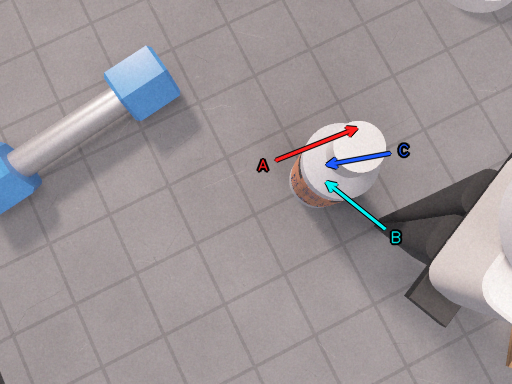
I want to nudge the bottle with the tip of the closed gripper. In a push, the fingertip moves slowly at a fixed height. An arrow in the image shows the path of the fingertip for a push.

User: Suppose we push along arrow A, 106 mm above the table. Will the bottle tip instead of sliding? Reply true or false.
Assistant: true
